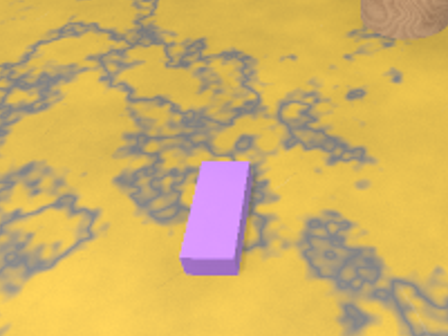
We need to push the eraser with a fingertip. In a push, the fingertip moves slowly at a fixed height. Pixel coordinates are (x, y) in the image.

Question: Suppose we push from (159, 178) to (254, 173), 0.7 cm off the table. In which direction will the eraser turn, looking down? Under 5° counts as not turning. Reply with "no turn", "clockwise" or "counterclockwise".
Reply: clockwise

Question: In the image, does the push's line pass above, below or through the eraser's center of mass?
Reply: Above it

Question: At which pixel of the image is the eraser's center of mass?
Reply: (219, 215)

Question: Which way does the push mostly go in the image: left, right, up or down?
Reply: right
